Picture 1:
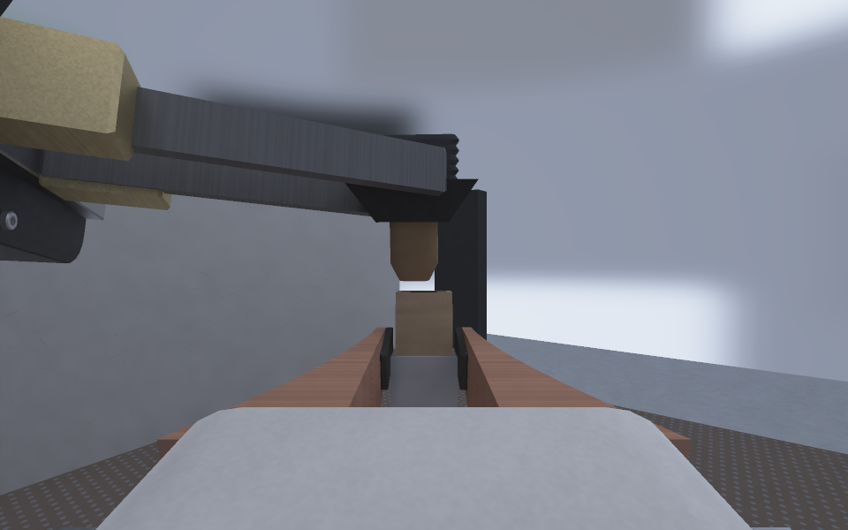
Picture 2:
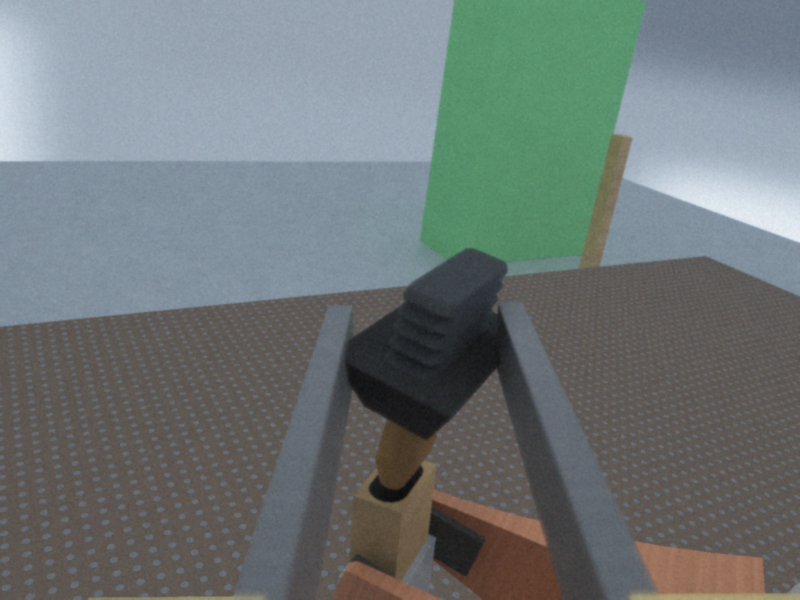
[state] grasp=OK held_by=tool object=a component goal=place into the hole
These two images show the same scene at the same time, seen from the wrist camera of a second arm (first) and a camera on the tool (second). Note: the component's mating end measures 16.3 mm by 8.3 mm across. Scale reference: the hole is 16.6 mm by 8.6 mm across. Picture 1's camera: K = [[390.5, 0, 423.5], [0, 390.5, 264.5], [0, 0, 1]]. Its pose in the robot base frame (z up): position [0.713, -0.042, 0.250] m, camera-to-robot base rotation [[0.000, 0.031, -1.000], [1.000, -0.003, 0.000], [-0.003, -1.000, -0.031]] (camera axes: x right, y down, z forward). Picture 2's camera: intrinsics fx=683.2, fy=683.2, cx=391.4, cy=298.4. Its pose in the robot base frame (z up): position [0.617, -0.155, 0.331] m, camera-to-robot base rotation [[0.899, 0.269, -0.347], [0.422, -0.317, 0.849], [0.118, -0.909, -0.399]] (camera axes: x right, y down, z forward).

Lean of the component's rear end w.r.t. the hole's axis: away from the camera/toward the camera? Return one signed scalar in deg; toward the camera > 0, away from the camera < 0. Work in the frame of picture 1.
11
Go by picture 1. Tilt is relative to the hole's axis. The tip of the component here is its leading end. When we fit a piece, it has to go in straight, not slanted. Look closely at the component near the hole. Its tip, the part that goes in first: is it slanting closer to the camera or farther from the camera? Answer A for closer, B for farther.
B
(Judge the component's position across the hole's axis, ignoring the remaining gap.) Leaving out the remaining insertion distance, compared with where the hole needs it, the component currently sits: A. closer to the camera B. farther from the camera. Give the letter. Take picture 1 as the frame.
A
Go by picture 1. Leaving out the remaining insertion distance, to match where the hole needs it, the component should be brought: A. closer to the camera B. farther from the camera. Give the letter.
B
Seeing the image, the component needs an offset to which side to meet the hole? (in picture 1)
The right
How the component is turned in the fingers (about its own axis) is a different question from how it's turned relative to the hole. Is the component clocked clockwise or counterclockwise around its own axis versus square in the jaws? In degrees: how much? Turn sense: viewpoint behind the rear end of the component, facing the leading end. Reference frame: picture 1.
clockwise, 28°
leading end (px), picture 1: [414, 279]
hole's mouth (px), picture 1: [424, 291]
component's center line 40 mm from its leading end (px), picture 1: [412, 160]
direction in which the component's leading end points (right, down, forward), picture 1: [0.01, 0.99, 0.17]
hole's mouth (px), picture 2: [396, 479]
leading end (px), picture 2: [397, 473]
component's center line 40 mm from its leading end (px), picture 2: [450, 309]
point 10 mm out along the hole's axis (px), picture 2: [400, 440]
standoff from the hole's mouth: 4.1 mm
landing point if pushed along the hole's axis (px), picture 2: [396, 489]
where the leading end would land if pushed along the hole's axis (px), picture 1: [414, 291]
